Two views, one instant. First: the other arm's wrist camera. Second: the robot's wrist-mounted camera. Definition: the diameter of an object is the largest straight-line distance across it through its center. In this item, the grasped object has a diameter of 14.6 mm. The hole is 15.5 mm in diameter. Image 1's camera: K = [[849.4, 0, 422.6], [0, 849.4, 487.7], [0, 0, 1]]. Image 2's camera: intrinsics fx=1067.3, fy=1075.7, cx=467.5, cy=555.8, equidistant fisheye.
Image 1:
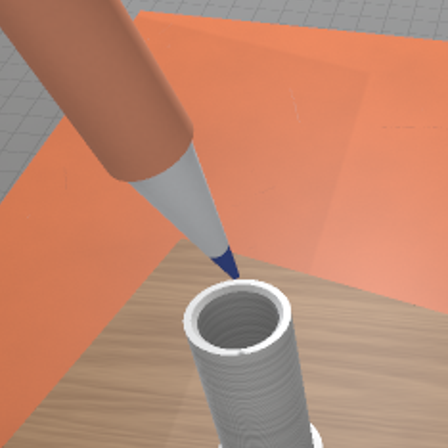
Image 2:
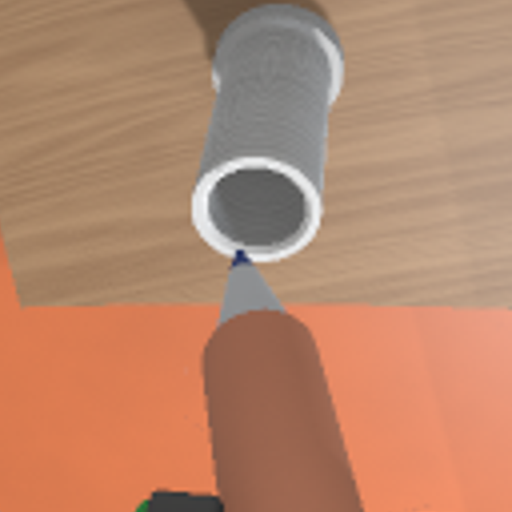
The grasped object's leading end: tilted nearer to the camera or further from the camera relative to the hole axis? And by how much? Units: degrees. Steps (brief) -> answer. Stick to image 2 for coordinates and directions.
If it were straight, the grasped object would be seen about 40° from end-on
It's seen about 27° from end-on
Its tail end leans 40 - 27 = 13° nearer to the camera, so its leading end points further from the camera
Answer: 13° further
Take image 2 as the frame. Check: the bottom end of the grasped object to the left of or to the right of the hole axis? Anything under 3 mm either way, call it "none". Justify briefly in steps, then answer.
Leading end at [239, 253], hole at [255, 211]
Gap along the axis ≈ 10.1 mm
Pushed straight in, it lands at [245, 212]
Its miss has a component of 9.9 px to the left
Scale that way ≈ 6.45 px/mm
Offset = 9.9 / 6.45 = 1.5 mm
Answer: none
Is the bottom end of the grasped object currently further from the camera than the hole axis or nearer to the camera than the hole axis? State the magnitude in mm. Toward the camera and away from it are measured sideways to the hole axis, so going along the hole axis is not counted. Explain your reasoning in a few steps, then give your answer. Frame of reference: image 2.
Image 2: leading end at [239, 253], hole at [255, 211]
Image 1: leading end at [235, 276], hole at [237, 316]
Let g be the gap along the axis, d the offset away from image 2's camera, and s the offset to the right in image 2
s ≈ -1.5 mm
In image 2 it looks 6.5 mm out along the axis: 0.61 g + 0.8 d + 0.01 s = 6.5
In image 1 it looks 1.4 mm across the axis (right is positive): 0.74 d - 0.68 s = 1.4
Solving: g = 10.0 mm, d = 0.5 mm
Answer: 0.5 mm further
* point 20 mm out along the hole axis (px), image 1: [216, 229]
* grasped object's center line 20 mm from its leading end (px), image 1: [180, 193]
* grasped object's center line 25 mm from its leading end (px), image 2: [256, 341]
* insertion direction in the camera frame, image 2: [-0.06, -0.82, 0.57]
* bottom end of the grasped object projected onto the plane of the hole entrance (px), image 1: [245, 317]
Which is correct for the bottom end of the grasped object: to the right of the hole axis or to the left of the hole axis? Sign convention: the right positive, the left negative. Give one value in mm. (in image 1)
+1.4
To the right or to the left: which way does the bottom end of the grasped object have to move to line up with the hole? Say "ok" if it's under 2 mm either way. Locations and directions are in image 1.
ok
